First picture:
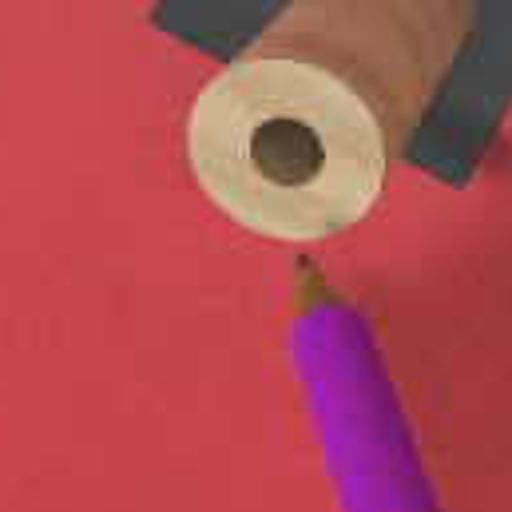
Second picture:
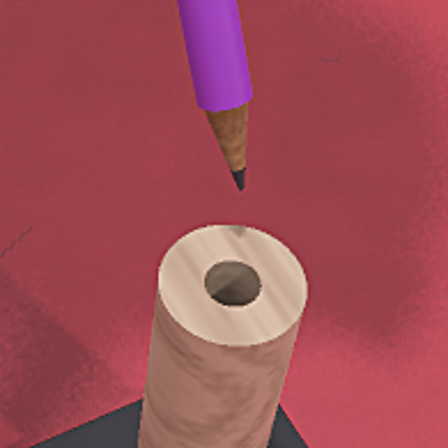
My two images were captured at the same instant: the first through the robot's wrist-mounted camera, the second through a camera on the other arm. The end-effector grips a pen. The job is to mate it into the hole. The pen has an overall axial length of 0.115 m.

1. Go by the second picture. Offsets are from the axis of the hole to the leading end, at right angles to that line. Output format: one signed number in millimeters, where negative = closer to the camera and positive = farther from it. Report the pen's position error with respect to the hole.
7.4
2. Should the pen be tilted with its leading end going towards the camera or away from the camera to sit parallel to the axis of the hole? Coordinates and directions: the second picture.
away
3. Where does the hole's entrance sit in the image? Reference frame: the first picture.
[287, 152]
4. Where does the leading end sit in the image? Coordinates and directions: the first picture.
[301, 254]
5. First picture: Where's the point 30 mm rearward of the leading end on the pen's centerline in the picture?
[370, 451]
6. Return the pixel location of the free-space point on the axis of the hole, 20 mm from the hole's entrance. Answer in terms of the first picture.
[228, 230]
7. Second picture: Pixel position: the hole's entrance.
[232, 283]
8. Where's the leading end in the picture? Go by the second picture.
[241, 188]
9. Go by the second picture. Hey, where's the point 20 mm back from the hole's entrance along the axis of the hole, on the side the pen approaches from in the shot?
[250, 191]
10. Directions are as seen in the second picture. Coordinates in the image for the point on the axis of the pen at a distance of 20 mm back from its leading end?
[216, 53]
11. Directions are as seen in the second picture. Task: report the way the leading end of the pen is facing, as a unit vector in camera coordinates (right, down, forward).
[0.19, 0.85, 0.49]
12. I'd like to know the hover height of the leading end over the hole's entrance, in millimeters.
11.5 mm
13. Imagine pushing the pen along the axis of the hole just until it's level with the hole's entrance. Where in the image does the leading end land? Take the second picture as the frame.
[231, 240]
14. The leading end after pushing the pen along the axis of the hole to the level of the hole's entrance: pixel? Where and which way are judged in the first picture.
[329, 208]
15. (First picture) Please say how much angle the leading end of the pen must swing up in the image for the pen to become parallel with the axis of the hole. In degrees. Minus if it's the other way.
-12
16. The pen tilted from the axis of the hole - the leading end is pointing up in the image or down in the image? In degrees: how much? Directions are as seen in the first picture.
up, 12°
